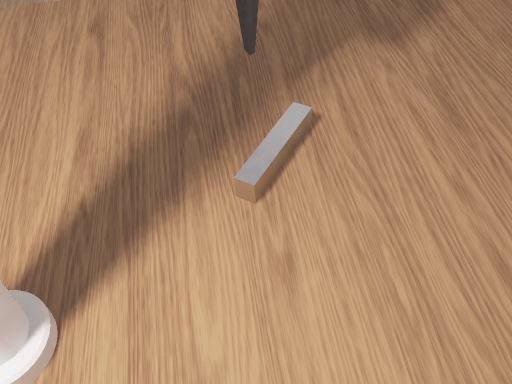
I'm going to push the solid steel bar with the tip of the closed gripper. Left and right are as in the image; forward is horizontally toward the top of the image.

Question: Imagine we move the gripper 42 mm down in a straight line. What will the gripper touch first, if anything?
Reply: Nothing
